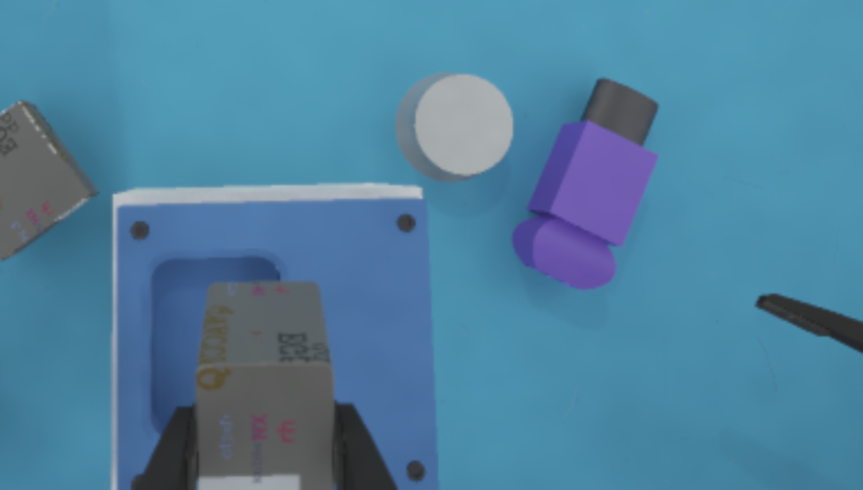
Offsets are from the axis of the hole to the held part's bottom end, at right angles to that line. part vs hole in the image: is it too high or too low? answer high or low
high
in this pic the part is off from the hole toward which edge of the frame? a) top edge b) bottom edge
a
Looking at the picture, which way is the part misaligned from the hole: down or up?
Up
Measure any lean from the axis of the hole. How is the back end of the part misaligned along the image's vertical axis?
Tilted down
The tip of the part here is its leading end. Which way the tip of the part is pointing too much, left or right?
It points too much to the right.
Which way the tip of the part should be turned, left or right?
It should be turned to the left.
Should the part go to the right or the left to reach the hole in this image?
The left
